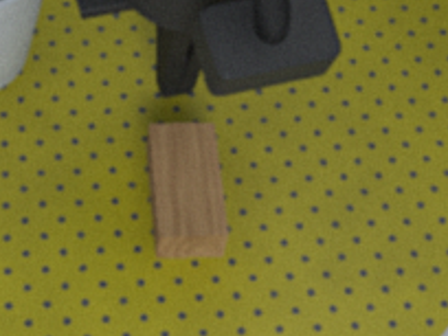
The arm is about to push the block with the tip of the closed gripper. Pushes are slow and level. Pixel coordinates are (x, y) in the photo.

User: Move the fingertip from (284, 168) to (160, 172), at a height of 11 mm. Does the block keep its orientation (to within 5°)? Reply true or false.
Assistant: false
